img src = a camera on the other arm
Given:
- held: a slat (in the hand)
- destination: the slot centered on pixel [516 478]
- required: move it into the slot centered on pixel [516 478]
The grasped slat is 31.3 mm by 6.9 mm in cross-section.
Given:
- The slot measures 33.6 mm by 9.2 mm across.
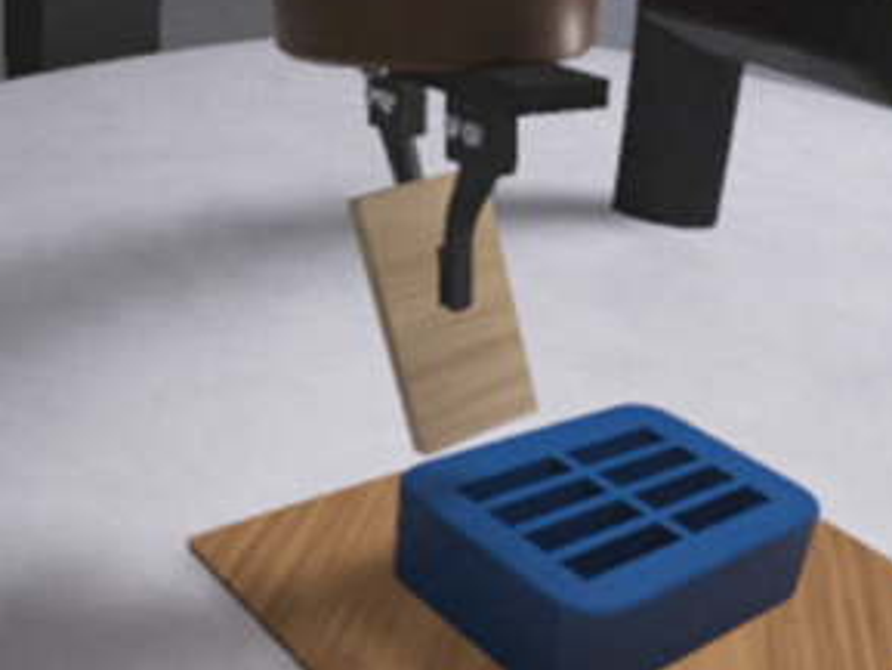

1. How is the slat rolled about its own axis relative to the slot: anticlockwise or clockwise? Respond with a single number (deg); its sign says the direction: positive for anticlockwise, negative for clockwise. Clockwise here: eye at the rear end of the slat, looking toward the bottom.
-8
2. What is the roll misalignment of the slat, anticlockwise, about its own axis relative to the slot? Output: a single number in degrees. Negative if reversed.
-8
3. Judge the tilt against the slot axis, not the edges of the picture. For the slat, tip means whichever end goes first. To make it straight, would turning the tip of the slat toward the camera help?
No
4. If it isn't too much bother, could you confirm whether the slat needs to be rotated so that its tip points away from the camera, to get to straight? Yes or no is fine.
Yes
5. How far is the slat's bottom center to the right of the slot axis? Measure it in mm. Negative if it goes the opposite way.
-10.7
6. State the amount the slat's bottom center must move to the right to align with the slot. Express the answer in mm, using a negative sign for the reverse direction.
10.7
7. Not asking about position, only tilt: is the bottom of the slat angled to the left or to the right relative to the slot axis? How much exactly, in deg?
19° right
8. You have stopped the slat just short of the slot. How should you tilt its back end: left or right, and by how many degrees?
Right, 19°
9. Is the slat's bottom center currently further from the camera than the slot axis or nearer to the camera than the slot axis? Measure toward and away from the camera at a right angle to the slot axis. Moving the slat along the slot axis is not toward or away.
nearer
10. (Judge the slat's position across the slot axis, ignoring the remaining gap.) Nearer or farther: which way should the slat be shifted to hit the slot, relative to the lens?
Farther
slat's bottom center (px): (477, 431)
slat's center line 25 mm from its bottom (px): (452, 330)
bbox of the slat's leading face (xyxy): [413, 407, 539, 457]
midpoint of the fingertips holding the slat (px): (435, 294)
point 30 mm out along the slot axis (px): (530, 368)
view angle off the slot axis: 61°
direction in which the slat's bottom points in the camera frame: [0.22, 0.88, 0.43]
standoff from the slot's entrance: 15.2 mm
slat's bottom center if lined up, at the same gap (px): (523, 423)
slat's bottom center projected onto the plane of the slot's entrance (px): (471, 487)
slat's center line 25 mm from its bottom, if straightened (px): (488, 333)
